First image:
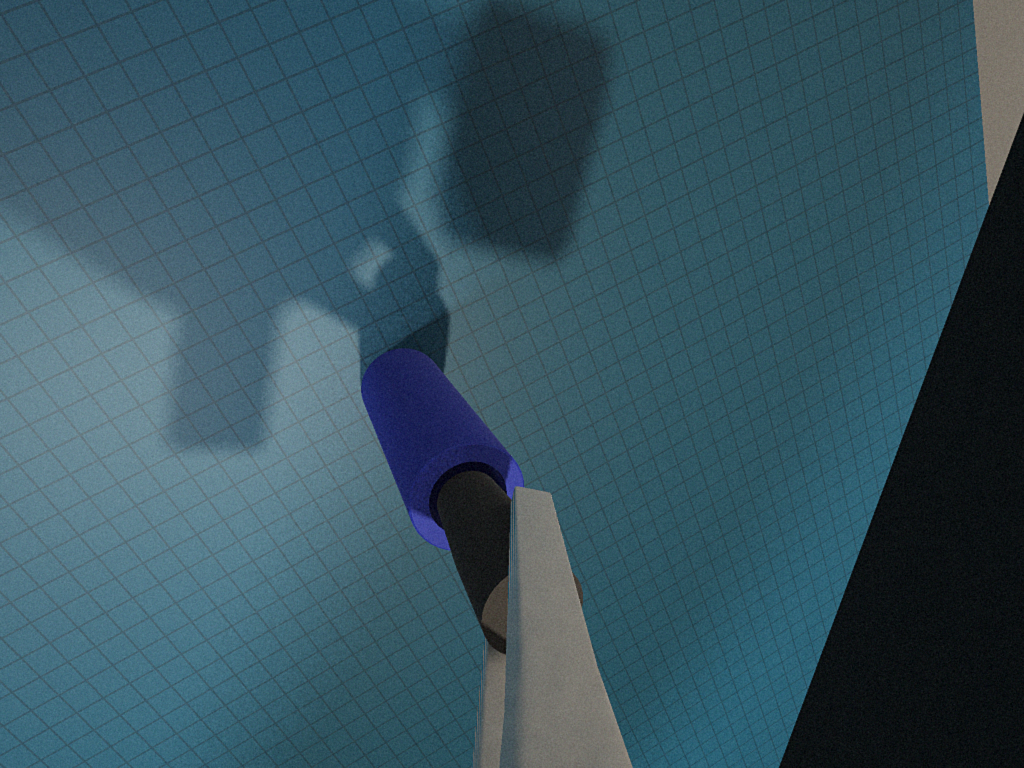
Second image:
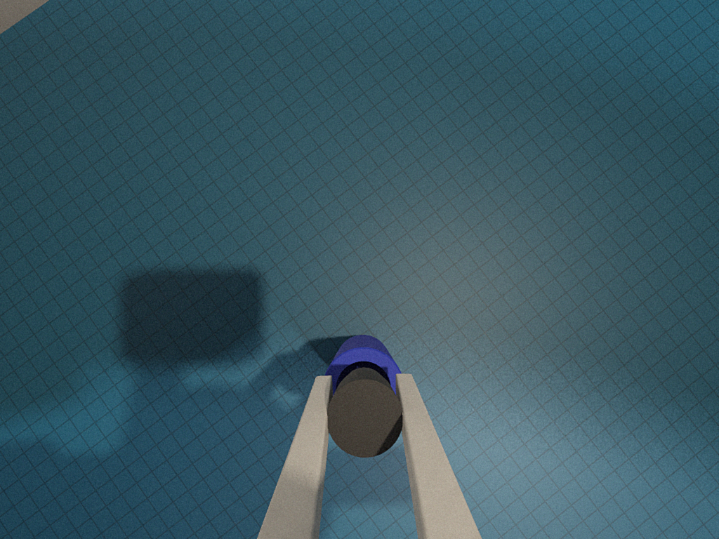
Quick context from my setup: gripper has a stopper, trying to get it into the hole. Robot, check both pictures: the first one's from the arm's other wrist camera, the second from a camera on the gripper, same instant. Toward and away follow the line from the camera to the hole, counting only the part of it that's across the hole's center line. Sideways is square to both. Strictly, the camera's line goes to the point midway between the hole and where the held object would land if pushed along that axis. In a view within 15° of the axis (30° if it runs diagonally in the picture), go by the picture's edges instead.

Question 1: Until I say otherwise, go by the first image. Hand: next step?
It's lined up and straight, so push it straight in.
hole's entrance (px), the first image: x=468, y=498
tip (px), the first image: x=468, y=499
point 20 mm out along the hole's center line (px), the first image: x=499, y=550
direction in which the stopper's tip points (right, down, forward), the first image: [-0.33, -0.30, 0.89]
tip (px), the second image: x=364, y=389
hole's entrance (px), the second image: x=363, y=389
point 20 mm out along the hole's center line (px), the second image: x=363, y=402
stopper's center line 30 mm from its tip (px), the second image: x=364, y=411
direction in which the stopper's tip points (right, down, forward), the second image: [0.01, 0.09, 1.00]
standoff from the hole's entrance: 0.1 mm
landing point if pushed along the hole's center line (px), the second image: x=364, y=389
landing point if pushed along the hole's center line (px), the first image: x=467, y=499
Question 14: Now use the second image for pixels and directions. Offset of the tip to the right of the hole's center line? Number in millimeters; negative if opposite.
0.2
